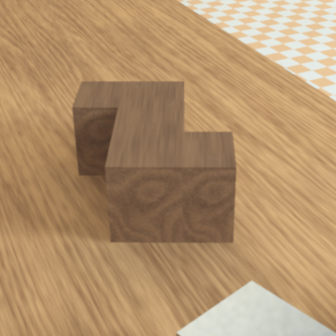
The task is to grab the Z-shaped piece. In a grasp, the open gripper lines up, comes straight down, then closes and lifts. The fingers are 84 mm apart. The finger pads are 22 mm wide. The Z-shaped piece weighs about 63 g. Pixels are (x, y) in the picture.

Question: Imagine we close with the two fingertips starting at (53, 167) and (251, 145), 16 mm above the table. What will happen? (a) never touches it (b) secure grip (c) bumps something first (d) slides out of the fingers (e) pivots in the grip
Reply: b
